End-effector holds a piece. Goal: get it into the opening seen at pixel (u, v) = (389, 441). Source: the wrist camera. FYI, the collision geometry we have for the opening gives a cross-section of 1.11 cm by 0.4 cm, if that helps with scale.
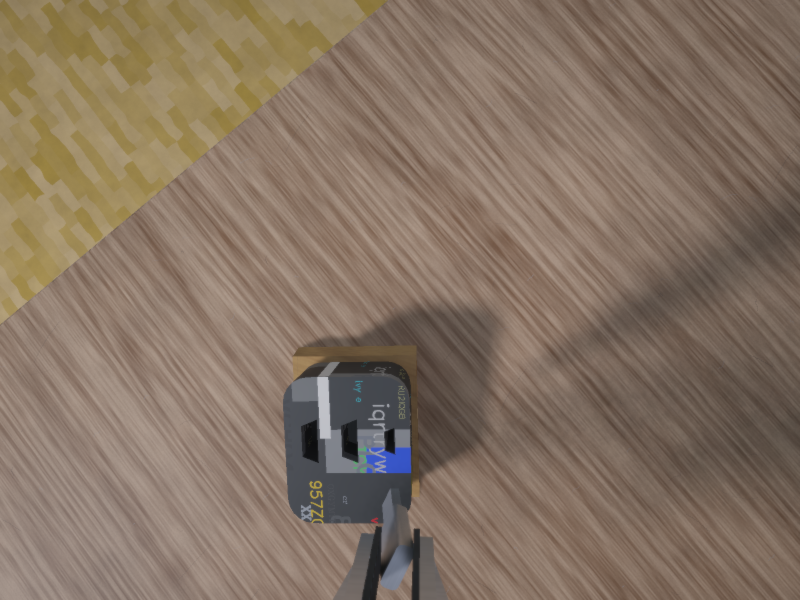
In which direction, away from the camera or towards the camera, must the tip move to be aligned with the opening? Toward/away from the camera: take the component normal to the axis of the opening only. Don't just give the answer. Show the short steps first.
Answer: Tip at (389, 497), opening at (389, 441)
Gap along the axis ≈ 21.6 mm
Pushed straight in, it lands at (393, 469)
Its miss has a component of 26.9 px away from the camera
Scale that way ≈ 2.32 px/mm
Offset = 26.9 / 2.32 = 11.6 mm
So: towards
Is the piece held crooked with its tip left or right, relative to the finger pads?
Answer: left
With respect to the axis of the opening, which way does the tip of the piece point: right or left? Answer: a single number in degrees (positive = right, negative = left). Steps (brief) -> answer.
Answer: Tip at (389, 497)
30 mm back along its center line: (396, 553)
If it were straight, that would be at (382, 553)
The difference has a component of 13.5 px right
At about 3.38 px/mm, that's 13.5 / 3.38 = 4.0 mm
Its rear end leans asin(4.0 / 30) = 8° that way, so its tip points left
So: -8
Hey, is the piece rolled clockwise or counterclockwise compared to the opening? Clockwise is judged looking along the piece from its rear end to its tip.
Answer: clockwise
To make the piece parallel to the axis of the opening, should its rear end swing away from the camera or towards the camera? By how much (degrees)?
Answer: away, 1°
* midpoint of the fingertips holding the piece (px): (397, 547)
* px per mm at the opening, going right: 2.4
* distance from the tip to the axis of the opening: 12.1 mm
